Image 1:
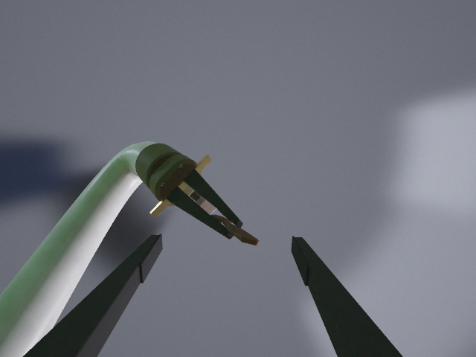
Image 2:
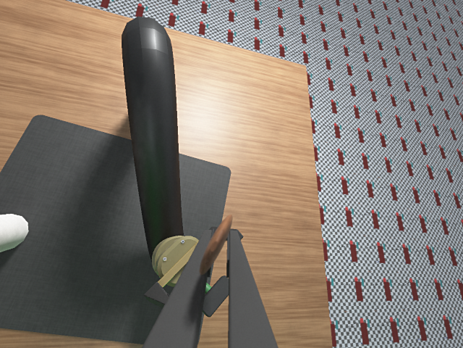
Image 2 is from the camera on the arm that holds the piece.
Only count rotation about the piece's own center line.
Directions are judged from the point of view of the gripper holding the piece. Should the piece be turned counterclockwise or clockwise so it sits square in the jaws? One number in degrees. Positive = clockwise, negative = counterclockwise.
-26
